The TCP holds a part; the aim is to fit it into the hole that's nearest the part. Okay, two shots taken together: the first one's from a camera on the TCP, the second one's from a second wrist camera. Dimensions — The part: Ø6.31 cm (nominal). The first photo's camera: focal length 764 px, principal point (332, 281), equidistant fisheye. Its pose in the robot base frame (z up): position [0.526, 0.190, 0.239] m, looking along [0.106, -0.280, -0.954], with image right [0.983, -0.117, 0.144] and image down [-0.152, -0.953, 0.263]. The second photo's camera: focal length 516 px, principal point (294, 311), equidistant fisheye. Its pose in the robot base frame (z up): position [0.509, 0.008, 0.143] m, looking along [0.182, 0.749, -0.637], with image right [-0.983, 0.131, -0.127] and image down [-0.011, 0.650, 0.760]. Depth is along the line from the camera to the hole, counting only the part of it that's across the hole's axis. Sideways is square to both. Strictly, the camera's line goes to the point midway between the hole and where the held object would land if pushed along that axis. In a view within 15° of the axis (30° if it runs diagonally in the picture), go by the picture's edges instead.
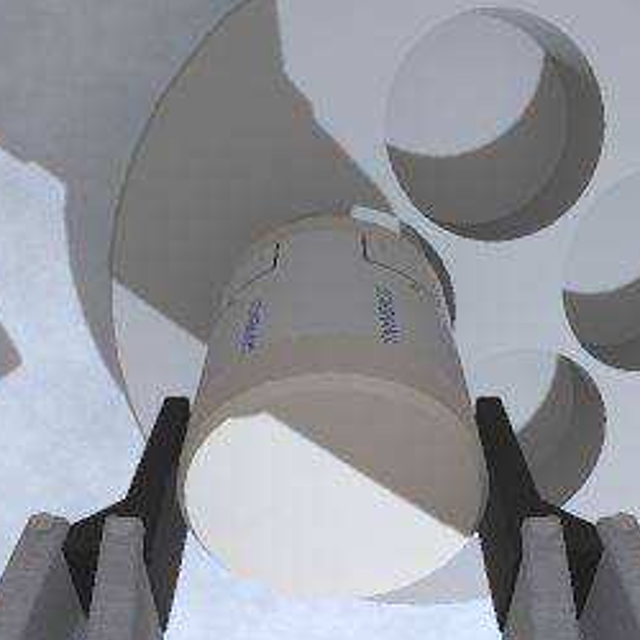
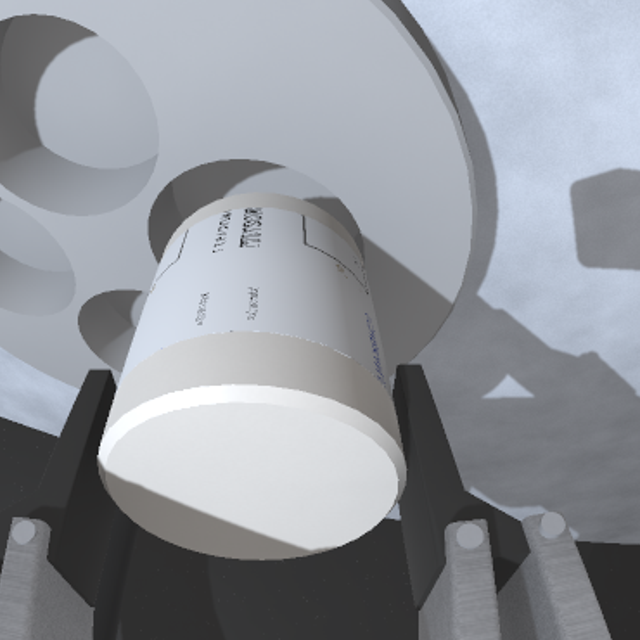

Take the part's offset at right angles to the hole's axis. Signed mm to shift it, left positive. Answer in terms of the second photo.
5.1 mm
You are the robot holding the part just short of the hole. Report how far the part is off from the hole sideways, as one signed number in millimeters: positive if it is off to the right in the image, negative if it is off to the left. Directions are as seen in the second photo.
+5.1 mm
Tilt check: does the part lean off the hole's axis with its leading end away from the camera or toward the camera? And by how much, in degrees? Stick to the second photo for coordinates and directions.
Away, 13.8°
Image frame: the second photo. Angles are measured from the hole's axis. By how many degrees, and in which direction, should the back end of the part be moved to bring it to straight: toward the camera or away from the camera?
13.8°, away from the camera
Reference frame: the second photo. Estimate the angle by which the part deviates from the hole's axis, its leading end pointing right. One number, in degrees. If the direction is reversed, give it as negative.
-5.0
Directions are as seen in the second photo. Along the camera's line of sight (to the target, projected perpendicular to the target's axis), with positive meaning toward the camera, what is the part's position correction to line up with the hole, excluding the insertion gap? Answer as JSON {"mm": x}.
{"mm": 3.6}
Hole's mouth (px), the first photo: (342, 322)
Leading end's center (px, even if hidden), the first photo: (332, 316)
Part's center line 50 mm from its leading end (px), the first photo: (332, 428)
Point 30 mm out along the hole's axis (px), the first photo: (360, 359)
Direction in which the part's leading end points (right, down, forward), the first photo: [0.00, -0.46, 0.89]
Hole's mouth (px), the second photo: (253, 252)
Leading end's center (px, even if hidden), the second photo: (262, 283)
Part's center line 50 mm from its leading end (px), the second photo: (255, 405)
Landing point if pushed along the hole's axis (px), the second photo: (266, 263)
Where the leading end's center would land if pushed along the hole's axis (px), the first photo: (328, 307)
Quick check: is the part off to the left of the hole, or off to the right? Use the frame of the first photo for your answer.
It's off to the left.
